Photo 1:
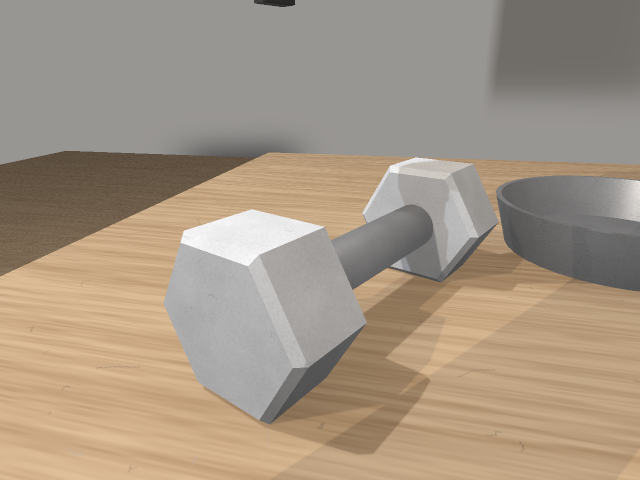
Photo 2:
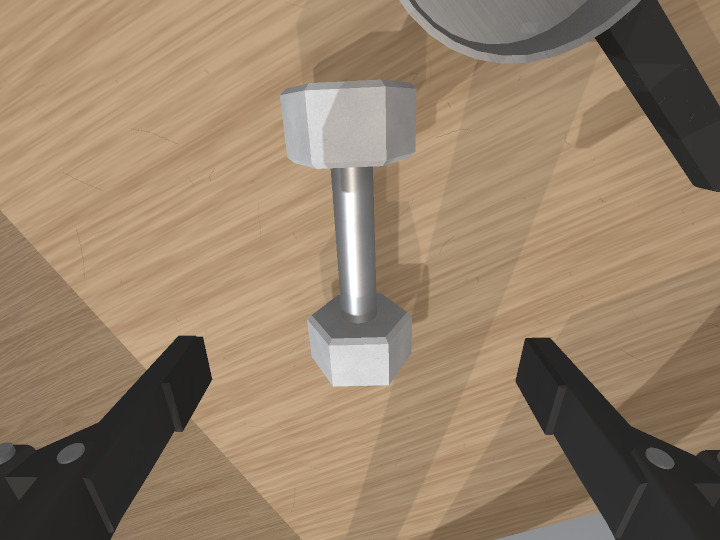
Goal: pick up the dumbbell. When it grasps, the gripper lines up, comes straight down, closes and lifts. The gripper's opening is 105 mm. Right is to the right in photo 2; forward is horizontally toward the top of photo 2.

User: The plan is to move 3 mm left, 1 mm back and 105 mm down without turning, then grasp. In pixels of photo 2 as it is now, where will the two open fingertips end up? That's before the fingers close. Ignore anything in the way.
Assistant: (272, 250) and (444, 251)

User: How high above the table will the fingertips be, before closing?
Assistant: 36 mm

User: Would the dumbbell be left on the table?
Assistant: Yes

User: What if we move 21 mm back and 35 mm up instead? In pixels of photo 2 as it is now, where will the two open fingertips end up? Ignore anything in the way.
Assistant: (171, 501) and (555, 504)

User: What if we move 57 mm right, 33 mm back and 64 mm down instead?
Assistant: (371, 332) and (566, 333)

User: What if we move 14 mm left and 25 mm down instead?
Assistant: (199, 319) and (460, 320)

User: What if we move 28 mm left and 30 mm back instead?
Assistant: (148, 422) and (429, 424)
